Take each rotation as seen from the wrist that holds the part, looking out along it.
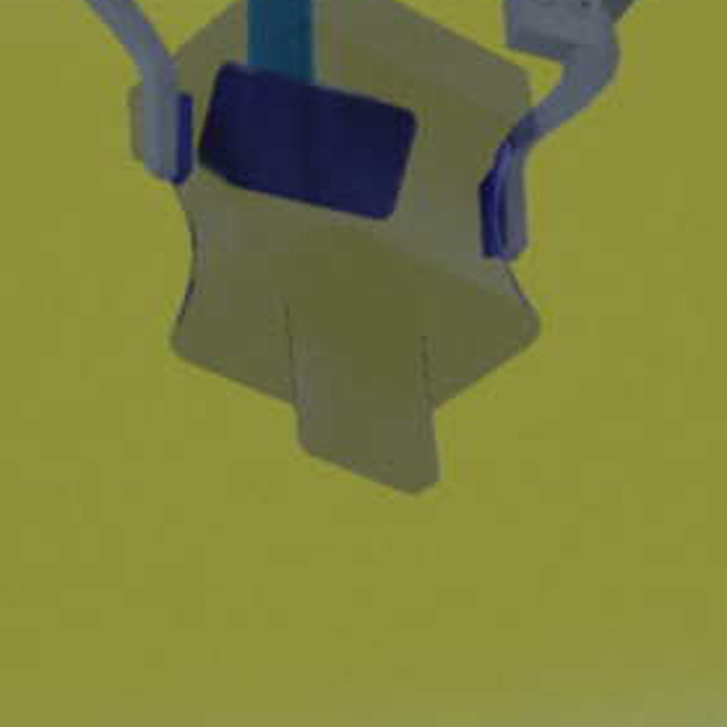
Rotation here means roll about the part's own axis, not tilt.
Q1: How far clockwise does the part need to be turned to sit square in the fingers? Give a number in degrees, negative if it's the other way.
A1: 17.7
